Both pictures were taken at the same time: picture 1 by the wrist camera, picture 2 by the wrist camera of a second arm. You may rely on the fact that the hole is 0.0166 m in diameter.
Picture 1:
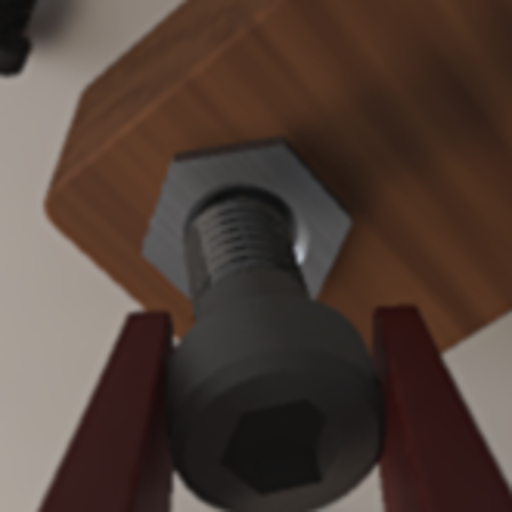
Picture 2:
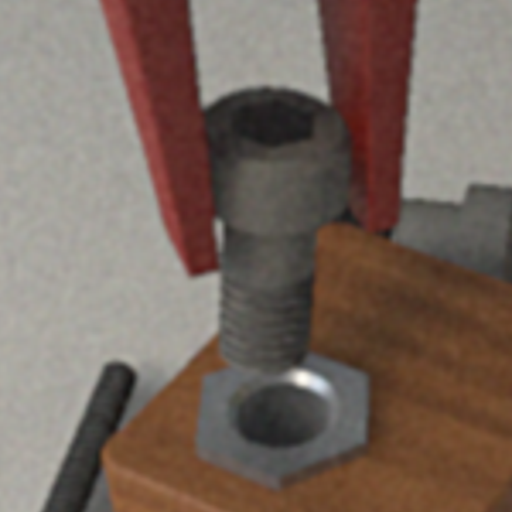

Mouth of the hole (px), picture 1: [245, 238]
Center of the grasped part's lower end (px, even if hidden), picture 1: [238, 245]
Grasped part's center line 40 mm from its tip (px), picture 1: [277, 421]
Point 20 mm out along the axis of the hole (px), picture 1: [244, 311]
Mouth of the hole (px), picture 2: [283, 408]
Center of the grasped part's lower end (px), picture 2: [264, 348]
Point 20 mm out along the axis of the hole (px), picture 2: [273, 321]
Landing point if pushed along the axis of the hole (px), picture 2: [269, 392]
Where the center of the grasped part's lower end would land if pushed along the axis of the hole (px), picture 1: [239, 210]

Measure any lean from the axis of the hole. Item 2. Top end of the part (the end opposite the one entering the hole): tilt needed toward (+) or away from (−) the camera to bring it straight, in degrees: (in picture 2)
2°

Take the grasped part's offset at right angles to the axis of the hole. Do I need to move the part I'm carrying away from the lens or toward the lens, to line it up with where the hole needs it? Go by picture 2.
I need to move it toward the lens.

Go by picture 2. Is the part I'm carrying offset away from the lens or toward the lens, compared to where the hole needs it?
It's offset away from the lens.

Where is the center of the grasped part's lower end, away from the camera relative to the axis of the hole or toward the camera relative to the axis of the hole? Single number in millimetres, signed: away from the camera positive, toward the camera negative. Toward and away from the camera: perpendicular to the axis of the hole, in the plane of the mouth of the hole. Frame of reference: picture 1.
-4.8
